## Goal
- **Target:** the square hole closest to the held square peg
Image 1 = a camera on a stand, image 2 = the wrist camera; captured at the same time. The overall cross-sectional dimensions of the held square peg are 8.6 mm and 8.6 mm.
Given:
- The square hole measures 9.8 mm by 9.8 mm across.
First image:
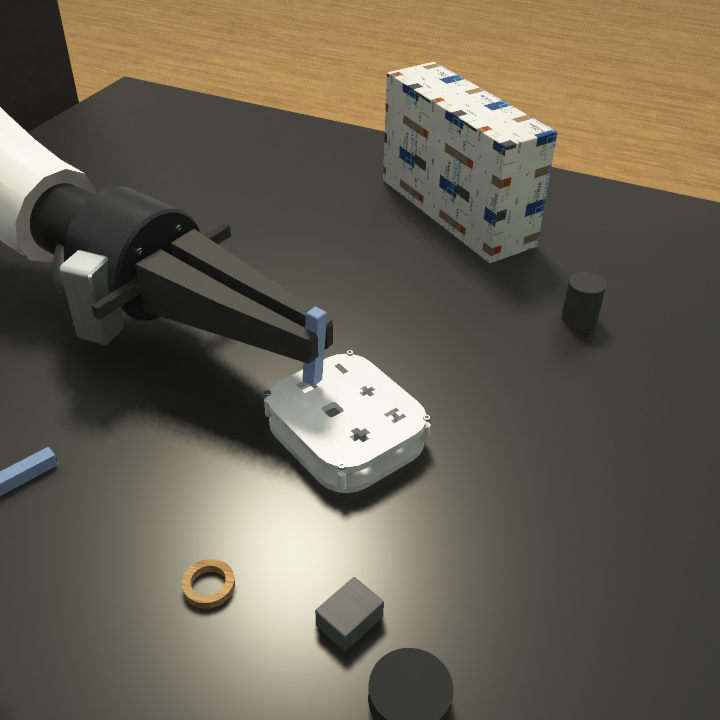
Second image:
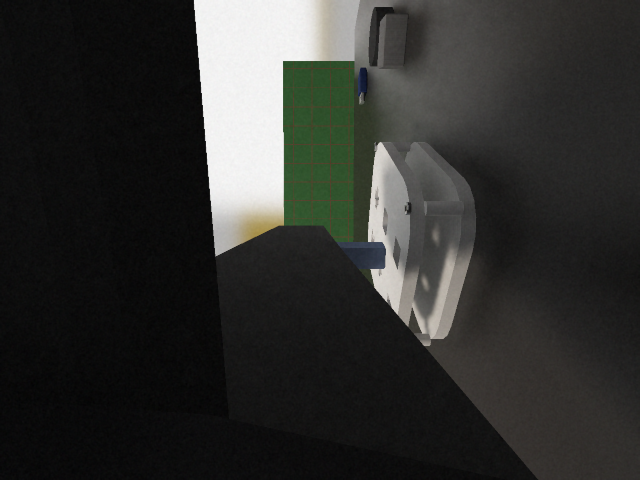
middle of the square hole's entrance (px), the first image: (307, 385)
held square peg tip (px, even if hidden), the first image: (312, 380)
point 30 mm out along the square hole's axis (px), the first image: (305, 347)
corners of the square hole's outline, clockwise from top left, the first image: (295, 384), (308, 378), (318, 386), (305, 393)
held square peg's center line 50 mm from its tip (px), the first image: (316, 317)
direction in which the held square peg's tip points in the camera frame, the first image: [-0.08, 0.74, 0.67]
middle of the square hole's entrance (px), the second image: (396, 252)
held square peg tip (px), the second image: (384, 255)
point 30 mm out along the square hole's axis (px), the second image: (319, 252)
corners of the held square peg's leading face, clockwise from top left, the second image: (383, 243), (385, 248), (385, 266), (383, 261)
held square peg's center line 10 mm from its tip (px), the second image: (359, 255)
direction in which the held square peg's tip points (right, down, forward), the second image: [1.00, 0.00, -0.07]
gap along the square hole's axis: 4.1 mm
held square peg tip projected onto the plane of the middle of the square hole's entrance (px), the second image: (394, 255)
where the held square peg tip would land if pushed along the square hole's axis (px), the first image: (312, 385)
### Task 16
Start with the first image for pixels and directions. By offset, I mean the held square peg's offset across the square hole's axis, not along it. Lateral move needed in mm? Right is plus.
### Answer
-3.3 mm
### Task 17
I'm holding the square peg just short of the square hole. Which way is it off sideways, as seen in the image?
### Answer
Right.
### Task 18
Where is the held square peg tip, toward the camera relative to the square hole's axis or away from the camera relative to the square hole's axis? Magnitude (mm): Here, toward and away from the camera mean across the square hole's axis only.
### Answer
toward, 0.4 mm
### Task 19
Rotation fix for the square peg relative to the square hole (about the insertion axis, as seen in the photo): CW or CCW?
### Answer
CW
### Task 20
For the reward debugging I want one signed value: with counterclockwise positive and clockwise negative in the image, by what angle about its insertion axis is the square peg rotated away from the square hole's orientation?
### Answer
16°
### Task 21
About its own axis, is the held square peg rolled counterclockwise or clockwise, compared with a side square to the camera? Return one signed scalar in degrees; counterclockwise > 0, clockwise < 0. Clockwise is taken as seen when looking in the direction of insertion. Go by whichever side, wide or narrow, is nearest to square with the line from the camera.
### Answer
-36
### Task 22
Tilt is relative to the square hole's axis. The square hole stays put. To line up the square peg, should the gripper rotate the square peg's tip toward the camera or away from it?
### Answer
Rotate the tip 2° toward the camera.
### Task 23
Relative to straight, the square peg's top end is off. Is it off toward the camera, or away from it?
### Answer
toward
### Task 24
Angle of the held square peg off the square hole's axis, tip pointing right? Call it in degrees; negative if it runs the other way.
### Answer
-4
